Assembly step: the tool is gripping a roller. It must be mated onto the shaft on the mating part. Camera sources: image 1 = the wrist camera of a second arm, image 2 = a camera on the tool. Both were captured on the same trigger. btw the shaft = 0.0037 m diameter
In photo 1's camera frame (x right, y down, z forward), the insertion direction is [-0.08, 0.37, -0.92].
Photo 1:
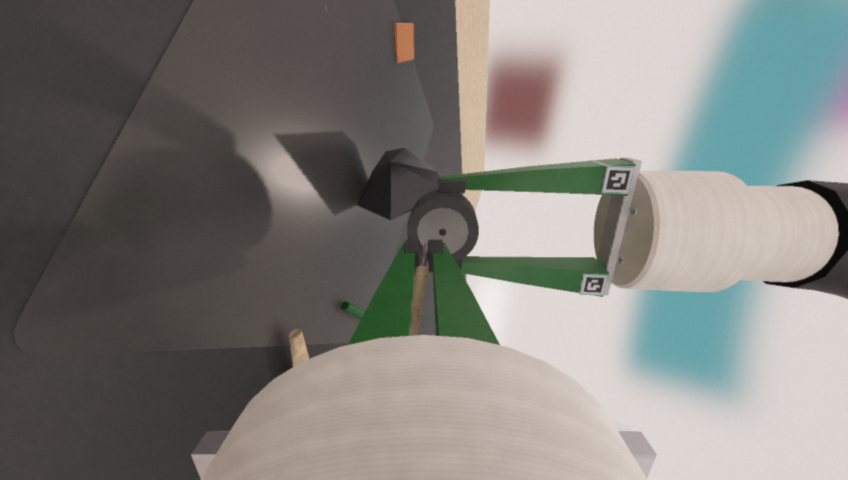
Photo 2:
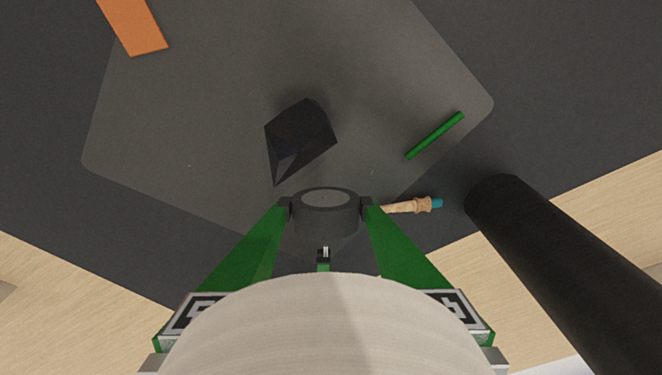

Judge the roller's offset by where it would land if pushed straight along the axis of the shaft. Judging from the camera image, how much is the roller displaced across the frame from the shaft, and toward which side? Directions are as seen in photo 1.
9.1 mm toward the right

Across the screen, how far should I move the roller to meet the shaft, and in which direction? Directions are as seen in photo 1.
9.1 mm to the left
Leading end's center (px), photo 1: (442, 232)
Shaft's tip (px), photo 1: (426, 245)
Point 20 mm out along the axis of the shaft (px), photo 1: (428, 233)
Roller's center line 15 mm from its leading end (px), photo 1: (443, 224)
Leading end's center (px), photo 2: (325, 224)
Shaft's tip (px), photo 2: (325, 245)
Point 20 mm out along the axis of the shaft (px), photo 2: (325, 223)
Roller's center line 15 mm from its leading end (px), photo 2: (325, 205)
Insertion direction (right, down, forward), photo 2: [0.00, 0.94, 0.34]
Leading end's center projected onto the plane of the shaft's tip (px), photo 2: (326, 252)
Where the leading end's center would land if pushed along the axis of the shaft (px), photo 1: (441, 246)

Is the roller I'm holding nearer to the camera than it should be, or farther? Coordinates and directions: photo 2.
It's nearer than it should be.
